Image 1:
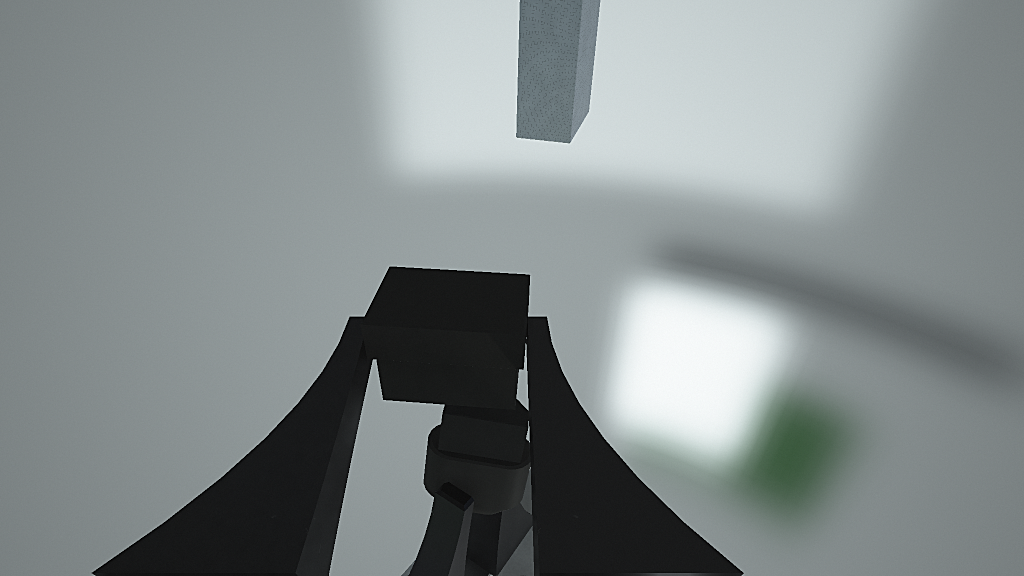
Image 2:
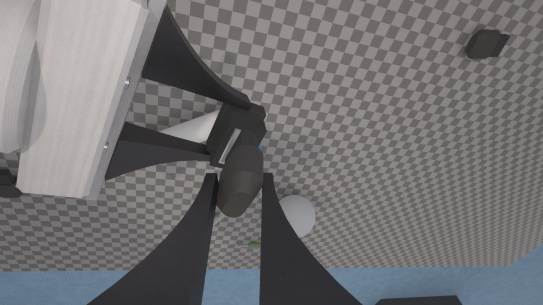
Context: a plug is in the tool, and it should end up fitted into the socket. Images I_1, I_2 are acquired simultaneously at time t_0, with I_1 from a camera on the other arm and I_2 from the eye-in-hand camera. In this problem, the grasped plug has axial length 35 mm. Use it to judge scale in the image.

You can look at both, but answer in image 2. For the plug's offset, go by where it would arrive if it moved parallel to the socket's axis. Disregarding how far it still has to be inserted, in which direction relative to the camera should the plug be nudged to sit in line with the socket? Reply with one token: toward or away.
away
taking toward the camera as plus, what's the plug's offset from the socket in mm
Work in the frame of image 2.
+7.7 mm
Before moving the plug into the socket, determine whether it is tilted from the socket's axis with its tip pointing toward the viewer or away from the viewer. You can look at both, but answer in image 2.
toward
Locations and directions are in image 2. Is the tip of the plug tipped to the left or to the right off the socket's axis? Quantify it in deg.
right, 10°
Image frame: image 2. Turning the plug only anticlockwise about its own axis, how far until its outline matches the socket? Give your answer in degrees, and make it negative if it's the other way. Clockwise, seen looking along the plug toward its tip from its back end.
0
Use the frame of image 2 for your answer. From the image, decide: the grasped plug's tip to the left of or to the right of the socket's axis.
right
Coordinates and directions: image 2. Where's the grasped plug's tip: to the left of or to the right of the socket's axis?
right
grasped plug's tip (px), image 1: [487, 406]
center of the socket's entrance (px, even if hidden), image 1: [455, 375]
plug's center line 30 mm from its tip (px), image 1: [473, 488]
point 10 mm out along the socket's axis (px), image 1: [457, 403]
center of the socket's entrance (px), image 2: [237, 149]
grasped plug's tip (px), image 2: [242, 147]
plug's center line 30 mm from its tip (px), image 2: [238, 196]
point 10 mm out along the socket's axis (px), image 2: [239, 161]
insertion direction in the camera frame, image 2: [-0.16, -0.63, 0.76]
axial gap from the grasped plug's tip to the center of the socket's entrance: 8.7 mm
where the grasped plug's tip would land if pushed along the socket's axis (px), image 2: [241, 136]
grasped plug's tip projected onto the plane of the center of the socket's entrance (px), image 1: [487, 381]
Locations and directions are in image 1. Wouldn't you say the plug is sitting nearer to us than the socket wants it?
Yes
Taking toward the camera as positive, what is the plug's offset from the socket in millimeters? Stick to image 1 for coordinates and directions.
2.6 mm
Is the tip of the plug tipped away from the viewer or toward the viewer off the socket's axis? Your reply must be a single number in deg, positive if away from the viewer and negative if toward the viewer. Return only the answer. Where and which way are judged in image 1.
6
